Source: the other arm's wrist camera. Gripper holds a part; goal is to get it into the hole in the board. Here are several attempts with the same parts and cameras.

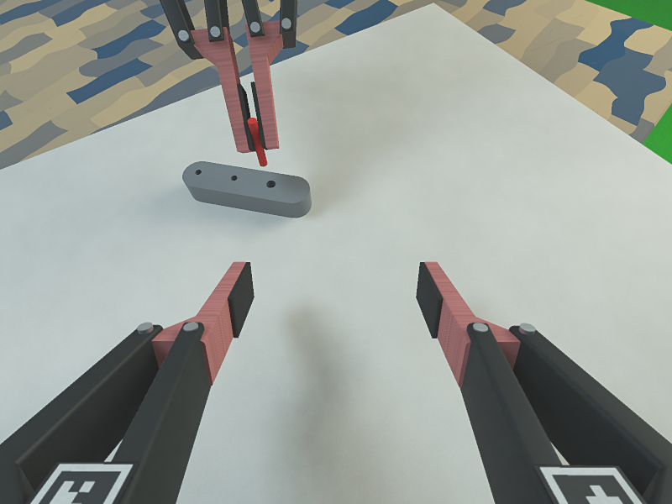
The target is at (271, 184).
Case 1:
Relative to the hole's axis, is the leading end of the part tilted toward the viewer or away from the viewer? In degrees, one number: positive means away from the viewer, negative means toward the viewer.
-2

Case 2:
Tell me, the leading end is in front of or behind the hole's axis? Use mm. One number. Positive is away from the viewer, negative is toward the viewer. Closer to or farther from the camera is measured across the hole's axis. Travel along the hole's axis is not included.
1.1

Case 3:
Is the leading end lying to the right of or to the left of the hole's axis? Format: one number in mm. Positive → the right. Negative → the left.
-1.1
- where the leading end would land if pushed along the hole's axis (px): (268, 183)

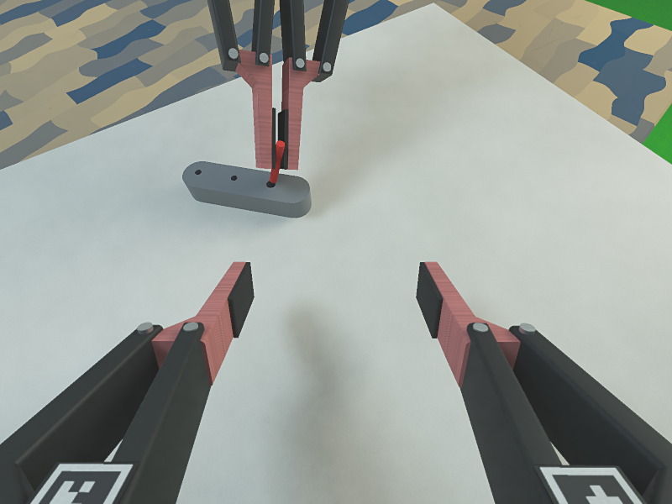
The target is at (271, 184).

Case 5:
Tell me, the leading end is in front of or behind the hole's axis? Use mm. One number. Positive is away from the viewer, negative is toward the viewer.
0.9

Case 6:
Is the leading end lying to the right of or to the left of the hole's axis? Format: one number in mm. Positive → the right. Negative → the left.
2.0
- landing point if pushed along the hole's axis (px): (273, 182)

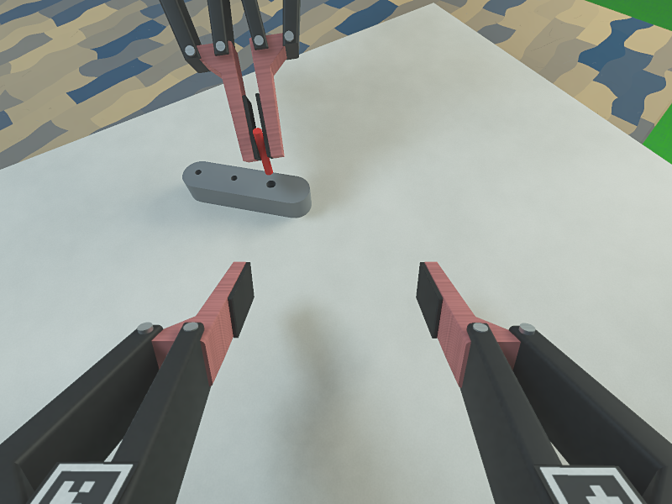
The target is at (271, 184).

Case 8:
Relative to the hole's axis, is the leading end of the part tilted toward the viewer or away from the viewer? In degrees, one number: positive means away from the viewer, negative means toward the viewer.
-4

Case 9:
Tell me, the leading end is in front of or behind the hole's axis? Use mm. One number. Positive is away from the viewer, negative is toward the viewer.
-1.1

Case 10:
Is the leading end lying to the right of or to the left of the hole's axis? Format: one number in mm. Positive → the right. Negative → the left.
0.8
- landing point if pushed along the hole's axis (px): (272, 185)

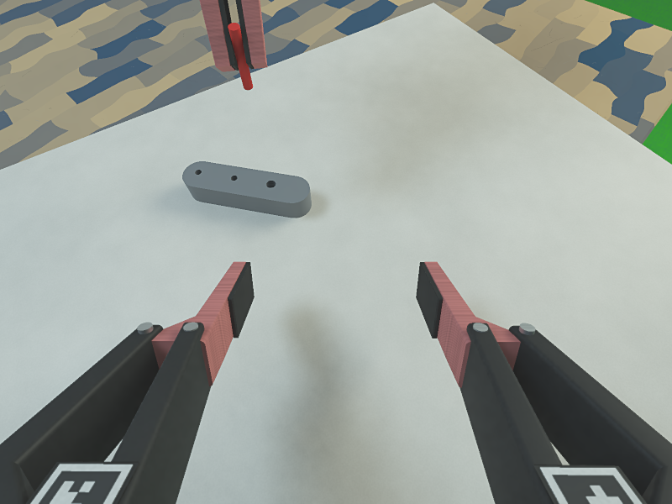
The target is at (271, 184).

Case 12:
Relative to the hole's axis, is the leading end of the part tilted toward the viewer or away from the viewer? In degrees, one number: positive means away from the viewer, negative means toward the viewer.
7

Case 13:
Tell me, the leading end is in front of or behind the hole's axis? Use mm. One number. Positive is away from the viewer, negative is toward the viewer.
10.5
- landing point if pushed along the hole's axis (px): (269, 171)

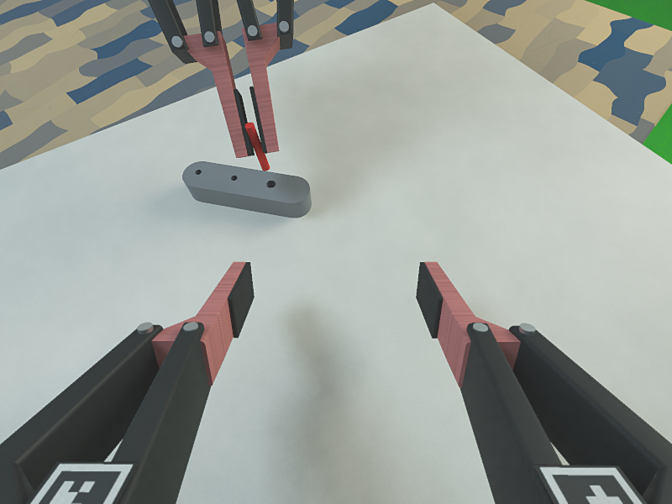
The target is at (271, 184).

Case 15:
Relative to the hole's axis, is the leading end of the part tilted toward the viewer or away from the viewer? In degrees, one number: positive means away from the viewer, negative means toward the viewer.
-5

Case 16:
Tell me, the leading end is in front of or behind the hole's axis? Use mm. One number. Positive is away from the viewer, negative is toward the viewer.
-2.2
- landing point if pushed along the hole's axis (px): (271, 186)

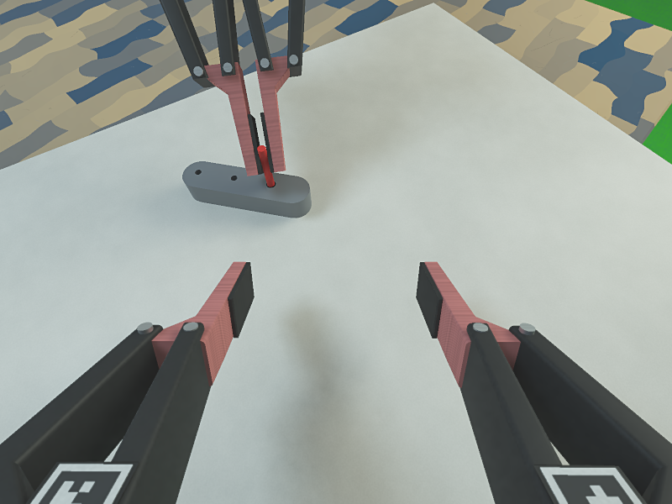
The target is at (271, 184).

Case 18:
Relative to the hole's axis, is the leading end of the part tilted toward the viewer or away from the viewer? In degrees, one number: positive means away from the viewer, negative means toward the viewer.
0

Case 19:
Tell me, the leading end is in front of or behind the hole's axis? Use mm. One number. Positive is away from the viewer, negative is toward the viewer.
0.0

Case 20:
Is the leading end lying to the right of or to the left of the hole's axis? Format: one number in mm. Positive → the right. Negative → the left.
0.0
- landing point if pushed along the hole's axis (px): (271, 184)
